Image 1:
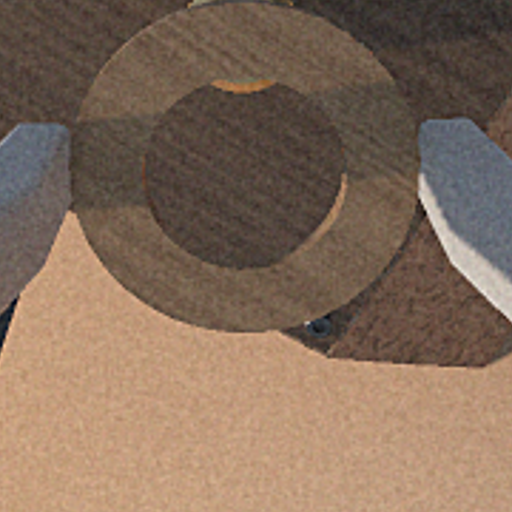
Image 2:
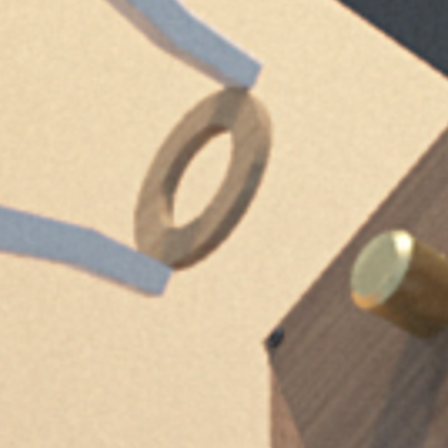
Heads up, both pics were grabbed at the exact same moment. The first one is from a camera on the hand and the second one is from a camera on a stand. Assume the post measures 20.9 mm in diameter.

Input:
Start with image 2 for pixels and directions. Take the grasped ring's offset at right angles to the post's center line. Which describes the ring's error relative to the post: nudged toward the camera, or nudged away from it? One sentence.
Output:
It's nudged away from the camera.
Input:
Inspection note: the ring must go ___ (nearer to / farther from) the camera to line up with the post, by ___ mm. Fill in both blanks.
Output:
Nearer to, 10.0 mm
